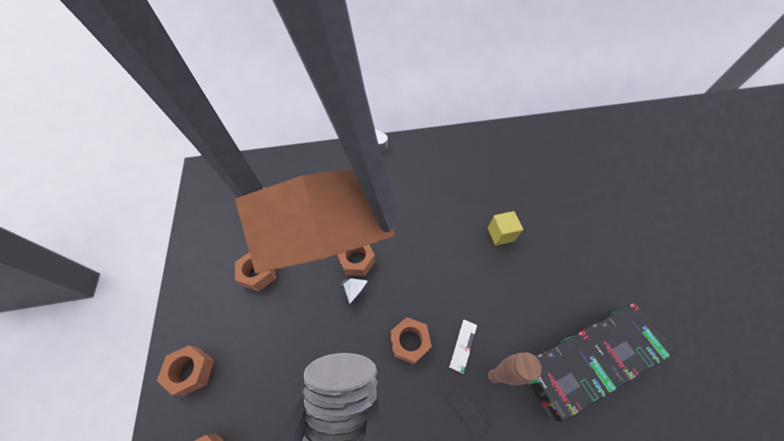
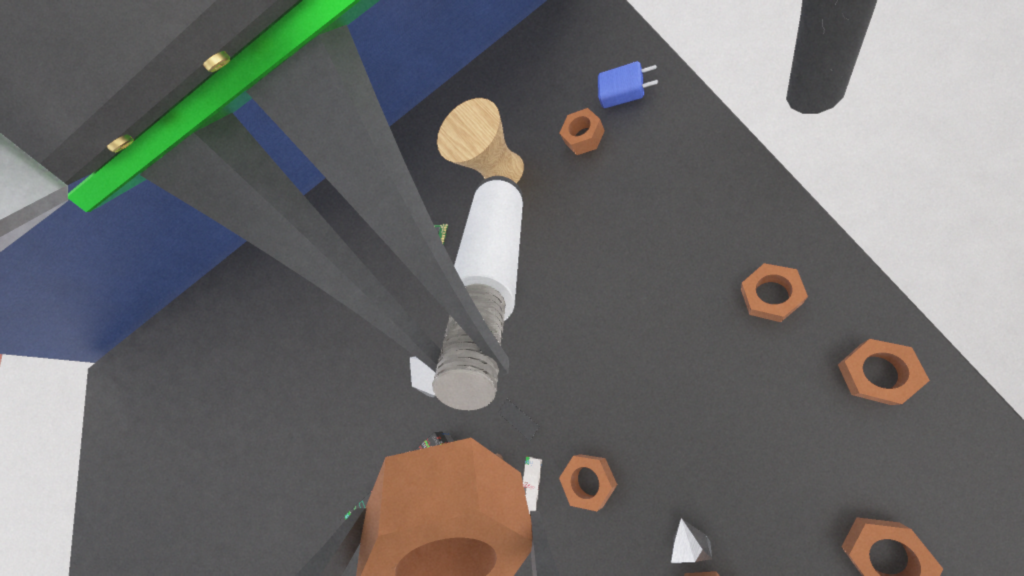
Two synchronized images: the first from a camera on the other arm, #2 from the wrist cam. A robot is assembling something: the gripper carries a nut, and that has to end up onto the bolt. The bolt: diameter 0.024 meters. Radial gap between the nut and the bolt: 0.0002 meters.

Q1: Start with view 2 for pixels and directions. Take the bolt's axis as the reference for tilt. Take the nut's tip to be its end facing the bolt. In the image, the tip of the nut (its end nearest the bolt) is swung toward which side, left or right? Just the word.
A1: left
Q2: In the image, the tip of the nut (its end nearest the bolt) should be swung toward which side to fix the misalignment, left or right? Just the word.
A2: right
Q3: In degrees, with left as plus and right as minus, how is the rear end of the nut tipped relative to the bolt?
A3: -12°
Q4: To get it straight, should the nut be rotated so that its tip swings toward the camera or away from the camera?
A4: Toward the camera
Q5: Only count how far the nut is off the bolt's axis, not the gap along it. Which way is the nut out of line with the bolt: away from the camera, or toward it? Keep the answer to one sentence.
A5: It is out of line toward the camera.
